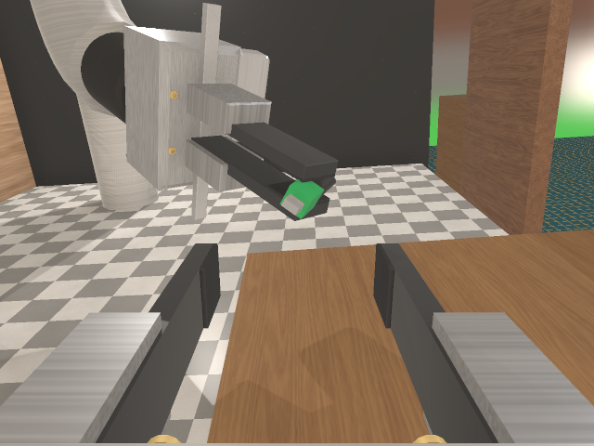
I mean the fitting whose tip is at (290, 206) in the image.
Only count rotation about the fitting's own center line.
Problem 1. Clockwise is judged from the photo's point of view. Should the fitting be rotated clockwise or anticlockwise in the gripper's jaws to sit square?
Anticlockwise
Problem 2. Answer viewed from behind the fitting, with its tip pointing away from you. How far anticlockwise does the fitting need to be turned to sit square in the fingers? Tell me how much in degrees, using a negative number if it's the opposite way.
-18
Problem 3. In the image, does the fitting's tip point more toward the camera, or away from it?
Toward
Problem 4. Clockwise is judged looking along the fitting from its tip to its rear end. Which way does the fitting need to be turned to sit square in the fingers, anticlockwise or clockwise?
Anticlockwise
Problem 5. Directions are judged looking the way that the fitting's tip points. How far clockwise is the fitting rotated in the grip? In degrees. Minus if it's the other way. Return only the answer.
-18
